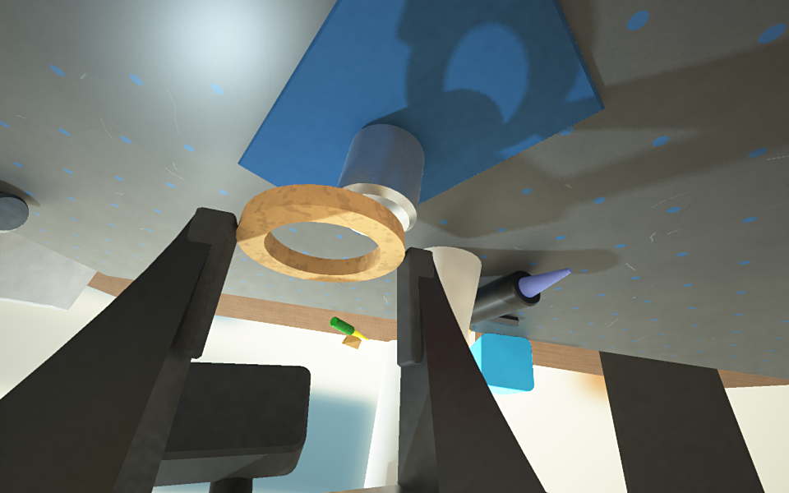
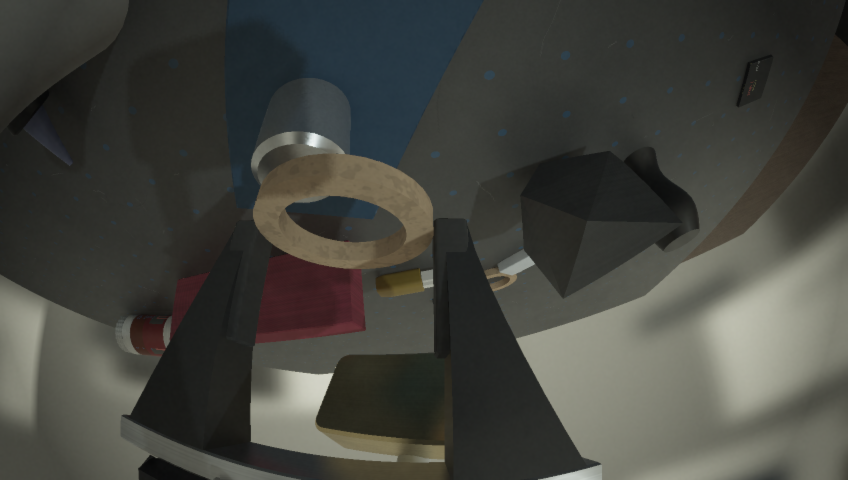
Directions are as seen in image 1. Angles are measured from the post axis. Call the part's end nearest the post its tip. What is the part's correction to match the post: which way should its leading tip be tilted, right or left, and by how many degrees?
Right, 8 degrees
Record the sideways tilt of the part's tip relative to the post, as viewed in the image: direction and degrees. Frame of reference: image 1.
Left, 8°
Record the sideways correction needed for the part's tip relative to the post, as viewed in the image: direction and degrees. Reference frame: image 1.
Right, 8°
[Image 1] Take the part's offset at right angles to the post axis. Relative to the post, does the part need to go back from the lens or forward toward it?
Back from the lens, 3.6 mm.
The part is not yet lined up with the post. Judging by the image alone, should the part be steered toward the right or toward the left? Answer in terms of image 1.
Toward the right
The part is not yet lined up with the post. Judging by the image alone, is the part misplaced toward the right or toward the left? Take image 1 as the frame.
Toward the left
